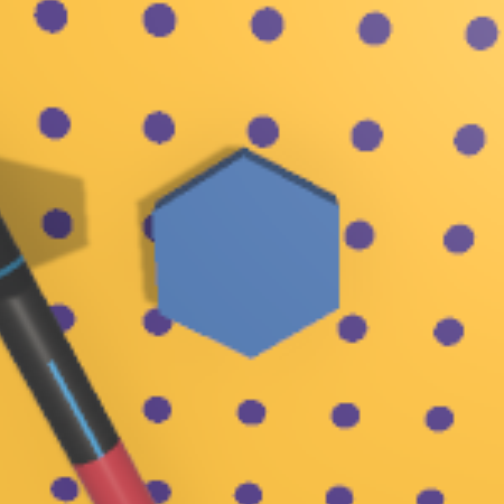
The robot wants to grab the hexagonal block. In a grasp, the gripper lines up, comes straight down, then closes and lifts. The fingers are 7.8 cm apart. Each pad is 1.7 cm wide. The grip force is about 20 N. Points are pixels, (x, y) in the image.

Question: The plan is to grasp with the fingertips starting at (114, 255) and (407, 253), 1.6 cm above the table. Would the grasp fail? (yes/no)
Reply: yes
